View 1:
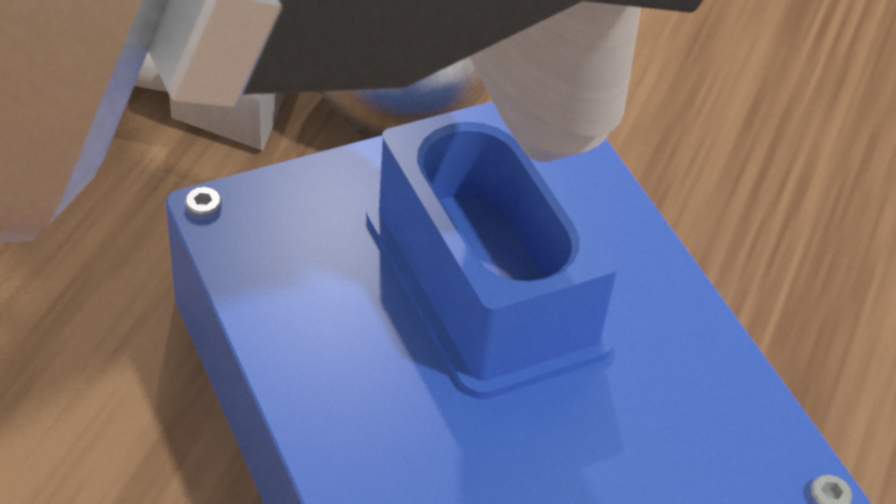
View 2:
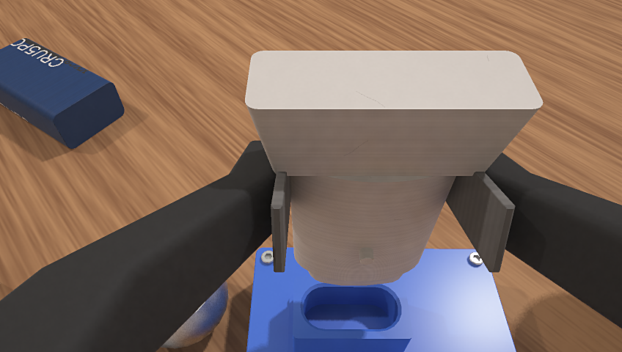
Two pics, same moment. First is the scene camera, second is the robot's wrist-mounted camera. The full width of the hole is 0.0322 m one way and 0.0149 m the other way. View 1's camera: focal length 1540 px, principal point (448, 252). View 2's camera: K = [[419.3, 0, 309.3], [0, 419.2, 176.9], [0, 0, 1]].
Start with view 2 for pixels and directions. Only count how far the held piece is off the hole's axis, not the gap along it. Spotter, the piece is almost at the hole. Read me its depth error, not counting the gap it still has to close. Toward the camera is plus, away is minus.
-4.2 mm
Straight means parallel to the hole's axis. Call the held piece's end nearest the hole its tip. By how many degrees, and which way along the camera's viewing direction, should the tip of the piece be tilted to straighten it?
2° toward the camera
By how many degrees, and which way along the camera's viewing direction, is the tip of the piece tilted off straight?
2° away from the camera
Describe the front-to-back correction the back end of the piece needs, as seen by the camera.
Leaning away from the camera
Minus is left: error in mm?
-1.3 mm
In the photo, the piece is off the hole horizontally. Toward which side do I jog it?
The right side
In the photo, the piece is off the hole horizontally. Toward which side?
The left side
